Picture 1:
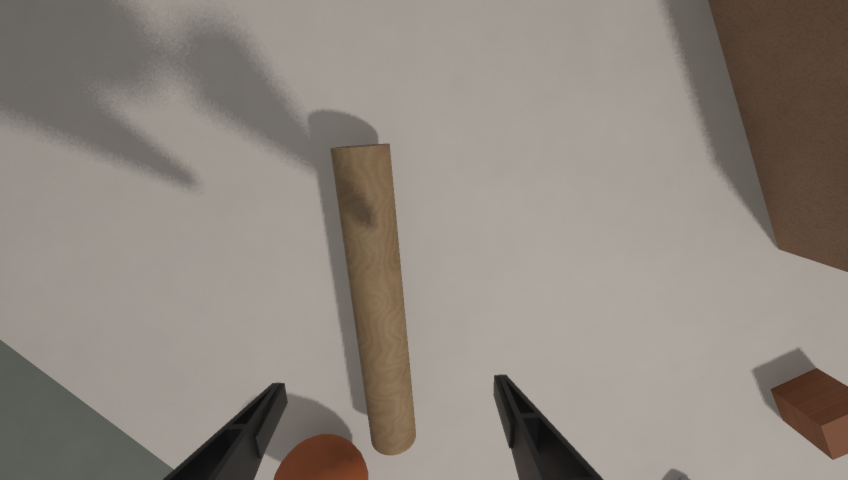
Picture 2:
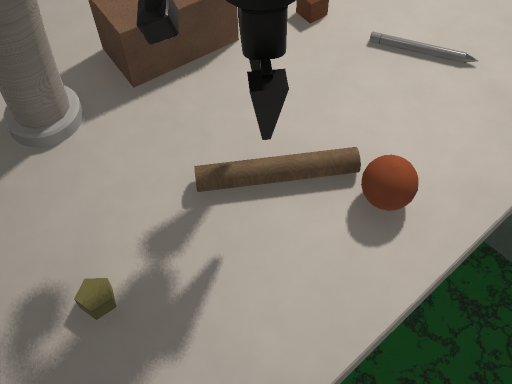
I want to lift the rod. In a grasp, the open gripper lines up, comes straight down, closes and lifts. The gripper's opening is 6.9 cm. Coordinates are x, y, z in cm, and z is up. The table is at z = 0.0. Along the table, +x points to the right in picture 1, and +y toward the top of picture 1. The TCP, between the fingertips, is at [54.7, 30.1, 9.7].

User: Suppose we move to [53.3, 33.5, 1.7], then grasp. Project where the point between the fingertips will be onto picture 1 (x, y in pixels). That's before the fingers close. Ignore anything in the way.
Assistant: [373, 227]

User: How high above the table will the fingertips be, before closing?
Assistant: 1.7 cm

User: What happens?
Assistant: It's held firmly, and lifts cleanly.
